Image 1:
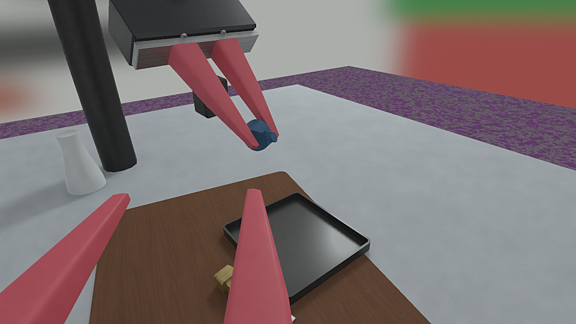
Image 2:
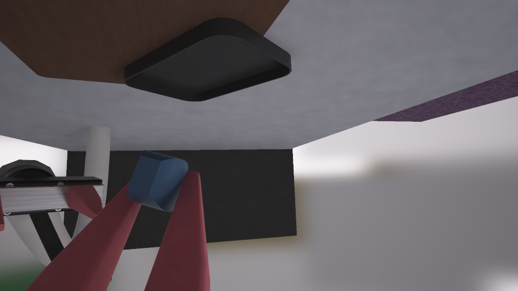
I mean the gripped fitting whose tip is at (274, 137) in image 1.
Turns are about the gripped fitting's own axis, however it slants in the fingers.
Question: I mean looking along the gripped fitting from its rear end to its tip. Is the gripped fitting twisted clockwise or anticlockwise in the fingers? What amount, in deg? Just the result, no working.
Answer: 17 deg clockwise

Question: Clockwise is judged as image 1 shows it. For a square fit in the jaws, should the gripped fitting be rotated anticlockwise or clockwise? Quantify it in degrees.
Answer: 17 deg clockwise

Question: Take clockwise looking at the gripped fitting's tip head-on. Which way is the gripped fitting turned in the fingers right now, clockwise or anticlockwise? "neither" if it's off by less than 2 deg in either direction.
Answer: anticlockwise

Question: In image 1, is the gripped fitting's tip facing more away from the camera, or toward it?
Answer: toward
